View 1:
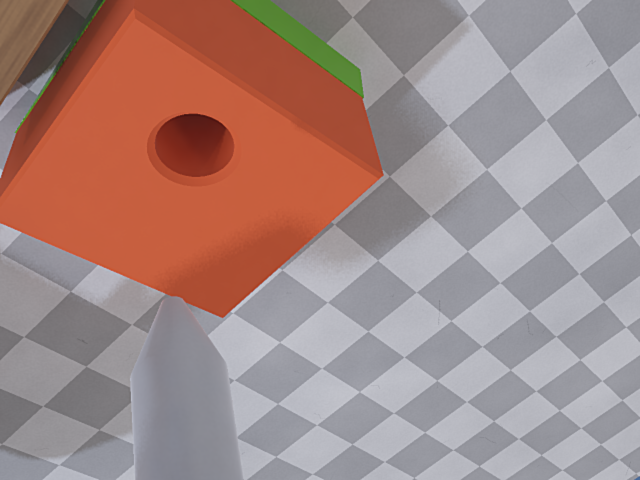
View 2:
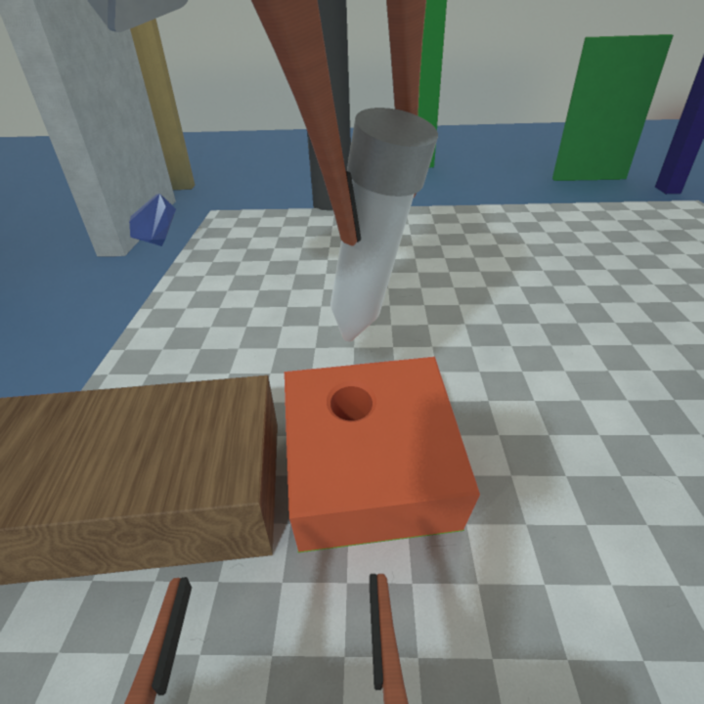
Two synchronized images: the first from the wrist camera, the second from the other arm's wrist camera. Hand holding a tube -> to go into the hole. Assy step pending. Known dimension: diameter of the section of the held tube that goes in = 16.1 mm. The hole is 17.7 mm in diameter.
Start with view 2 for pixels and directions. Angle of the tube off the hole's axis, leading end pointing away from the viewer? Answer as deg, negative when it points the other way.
0.5

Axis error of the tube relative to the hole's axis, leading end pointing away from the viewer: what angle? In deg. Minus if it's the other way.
0.5

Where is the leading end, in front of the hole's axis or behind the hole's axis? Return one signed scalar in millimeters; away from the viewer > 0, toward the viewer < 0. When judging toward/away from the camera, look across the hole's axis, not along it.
-4

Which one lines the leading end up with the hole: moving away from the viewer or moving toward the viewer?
away
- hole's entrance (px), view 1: [194, 150]
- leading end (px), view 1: [172, 302]
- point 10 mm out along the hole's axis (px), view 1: [193, 179]
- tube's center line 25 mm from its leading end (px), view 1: [185, 433]
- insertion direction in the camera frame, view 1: [-0.11, -0.70, 0.70]
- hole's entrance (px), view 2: [351, 400]
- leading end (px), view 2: [348, 337]
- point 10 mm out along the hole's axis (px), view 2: [351, 386]
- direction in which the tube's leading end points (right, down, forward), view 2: [-0.16, 0.65, 0.74]
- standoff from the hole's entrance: 42 mm
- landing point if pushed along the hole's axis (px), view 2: [349, 408]
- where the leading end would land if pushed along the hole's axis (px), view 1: [181, 158]

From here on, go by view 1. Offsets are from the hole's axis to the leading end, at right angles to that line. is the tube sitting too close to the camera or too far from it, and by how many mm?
too far from the camera, 2 mm
